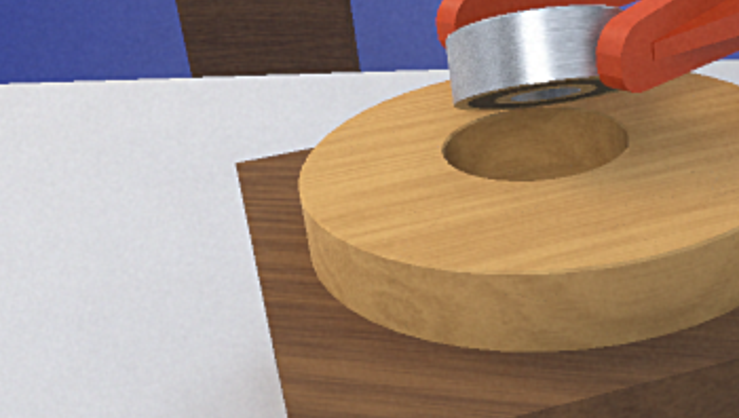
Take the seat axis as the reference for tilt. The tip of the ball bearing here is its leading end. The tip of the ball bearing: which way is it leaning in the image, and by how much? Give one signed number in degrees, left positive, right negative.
-3°
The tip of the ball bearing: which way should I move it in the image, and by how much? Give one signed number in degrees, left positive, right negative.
3°
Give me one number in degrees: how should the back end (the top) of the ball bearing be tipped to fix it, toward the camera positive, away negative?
+28°
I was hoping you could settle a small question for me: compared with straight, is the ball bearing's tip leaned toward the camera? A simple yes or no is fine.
Yes
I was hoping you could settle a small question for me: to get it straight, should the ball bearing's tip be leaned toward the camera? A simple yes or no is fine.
No
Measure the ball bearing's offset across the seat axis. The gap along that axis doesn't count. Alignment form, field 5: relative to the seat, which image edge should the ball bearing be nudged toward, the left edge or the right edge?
Left edge
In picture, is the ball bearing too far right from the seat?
Yes
